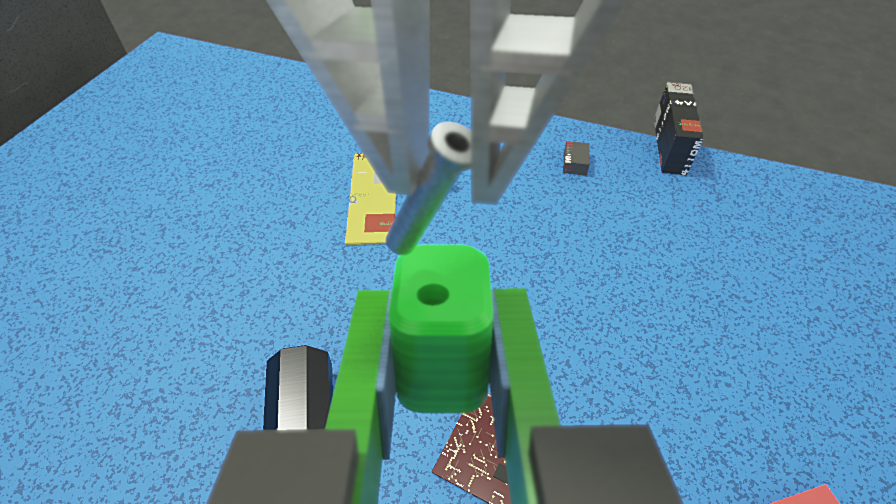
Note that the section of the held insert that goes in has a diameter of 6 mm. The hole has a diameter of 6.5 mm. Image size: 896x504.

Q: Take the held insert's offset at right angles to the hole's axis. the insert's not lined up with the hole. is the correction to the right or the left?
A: to the right
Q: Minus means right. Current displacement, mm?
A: 5.8 mm
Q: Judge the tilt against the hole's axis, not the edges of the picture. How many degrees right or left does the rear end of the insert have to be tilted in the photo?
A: 20.2° left.
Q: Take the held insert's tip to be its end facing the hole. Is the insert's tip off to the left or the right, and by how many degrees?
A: The left, 20.2°
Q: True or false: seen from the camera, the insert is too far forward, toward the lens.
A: False
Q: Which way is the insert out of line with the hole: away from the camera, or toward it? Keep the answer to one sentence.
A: It is out of line away from the camera.
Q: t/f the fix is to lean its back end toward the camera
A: false
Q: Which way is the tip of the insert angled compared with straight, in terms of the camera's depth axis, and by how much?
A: Away from the camera, 21.3°
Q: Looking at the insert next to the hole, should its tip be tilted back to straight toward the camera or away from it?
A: Its tip should be tilted back toward the camera.
